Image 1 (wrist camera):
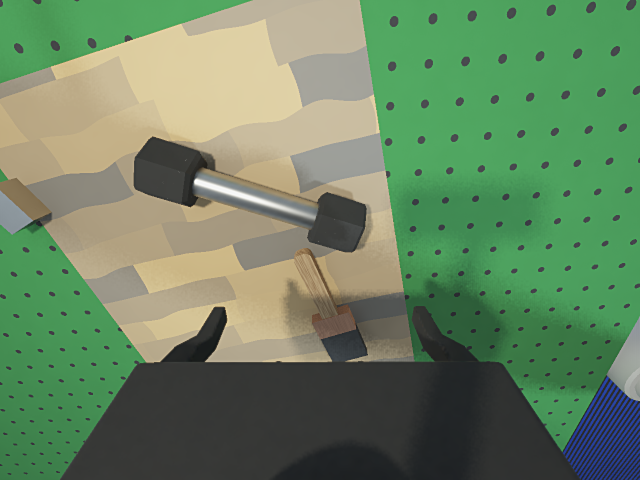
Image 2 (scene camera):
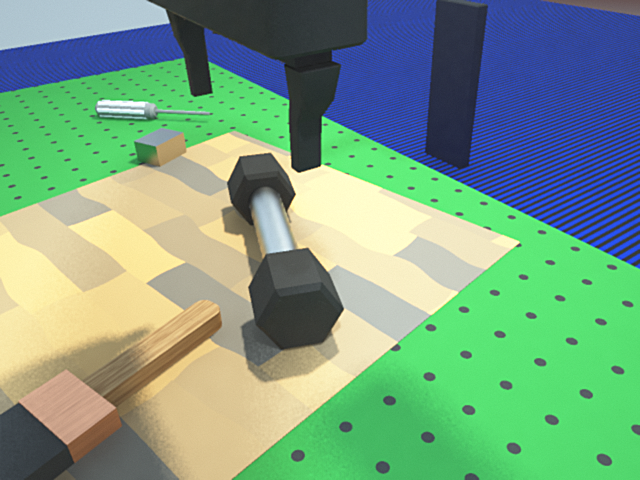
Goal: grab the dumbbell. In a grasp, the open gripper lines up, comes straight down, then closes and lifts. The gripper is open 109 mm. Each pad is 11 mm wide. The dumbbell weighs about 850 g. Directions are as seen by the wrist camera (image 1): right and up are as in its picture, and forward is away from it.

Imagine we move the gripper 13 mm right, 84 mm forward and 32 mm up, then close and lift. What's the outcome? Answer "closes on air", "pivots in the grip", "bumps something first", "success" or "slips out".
slips out

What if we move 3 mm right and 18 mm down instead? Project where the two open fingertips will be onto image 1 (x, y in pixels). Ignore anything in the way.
[231, 345] and [417, 345]

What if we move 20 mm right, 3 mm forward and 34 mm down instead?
[262, 369] and [445, 368]
